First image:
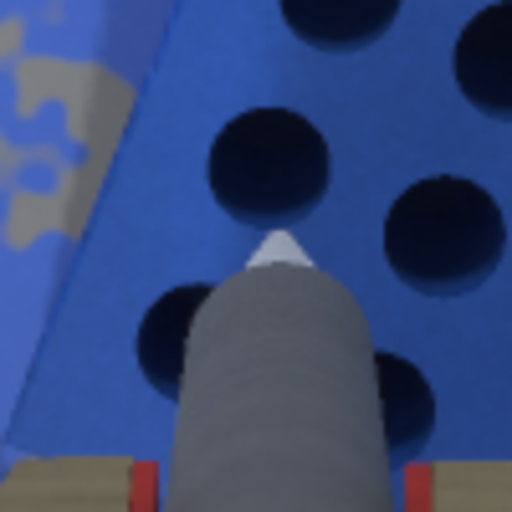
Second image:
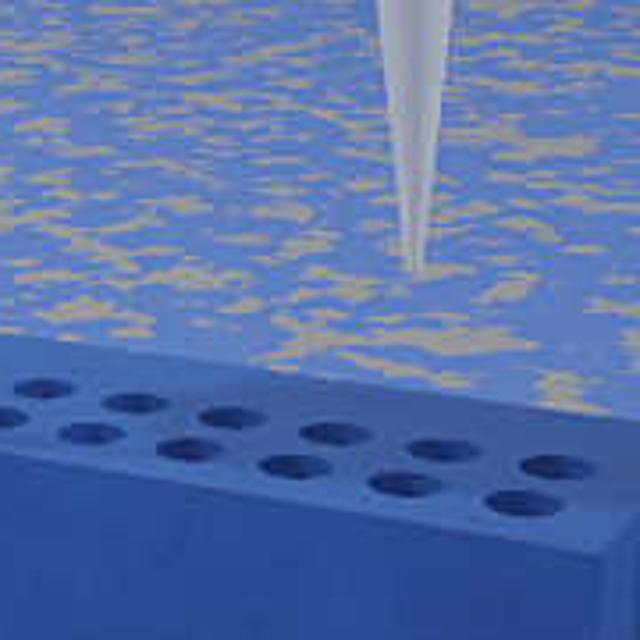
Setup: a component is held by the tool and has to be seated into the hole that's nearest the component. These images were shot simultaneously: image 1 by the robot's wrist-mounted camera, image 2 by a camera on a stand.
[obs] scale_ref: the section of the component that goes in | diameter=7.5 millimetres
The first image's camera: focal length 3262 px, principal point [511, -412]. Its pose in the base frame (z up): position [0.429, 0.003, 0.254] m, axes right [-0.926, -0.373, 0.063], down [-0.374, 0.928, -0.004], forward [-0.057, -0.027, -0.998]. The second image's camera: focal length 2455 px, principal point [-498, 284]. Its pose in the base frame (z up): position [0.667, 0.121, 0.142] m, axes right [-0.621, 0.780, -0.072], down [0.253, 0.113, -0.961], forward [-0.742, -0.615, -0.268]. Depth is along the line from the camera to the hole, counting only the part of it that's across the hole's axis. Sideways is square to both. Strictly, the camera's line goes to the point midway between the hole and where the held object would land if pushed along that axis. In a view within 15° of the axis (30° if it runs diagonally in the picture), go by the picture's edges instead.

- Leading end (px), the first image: [280, 242]
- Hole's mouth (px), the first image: [269, 168]
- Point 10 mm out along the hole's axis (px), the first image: [267, 196]
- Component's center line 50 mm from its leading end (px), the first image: [279, 449]
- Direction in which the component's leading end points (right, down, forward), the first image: [-0.07, 0.03, 1.00]
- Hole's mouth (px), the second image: [406, 484]
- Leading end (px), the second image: [413, 272]
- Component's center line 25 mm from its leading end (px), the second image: [414, 35]
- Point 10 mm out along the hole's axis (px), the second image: [408, 395]
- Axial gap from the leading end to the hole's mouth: 23.4 mm
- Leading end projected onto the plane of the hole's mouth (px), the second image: [407, 481]
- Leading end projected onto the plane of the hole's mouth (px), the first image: [282, 171]
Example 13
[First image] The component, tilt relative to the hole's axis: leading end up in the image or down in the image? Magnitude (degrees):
Down, 1°
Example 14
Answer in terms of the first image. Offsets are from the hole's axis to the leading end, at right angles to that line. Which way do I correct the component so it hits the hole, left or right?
left
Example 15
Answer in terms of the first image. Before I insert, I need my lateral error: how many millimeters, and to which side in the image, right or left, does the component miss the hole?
0.9 mm, right
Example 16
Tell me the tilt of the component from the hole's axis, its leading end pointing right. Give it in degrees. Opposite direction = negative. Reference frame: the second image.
+1
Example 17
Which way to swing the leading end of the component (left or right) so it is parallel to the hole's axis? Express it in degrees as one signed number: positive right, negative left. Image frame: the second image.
-1
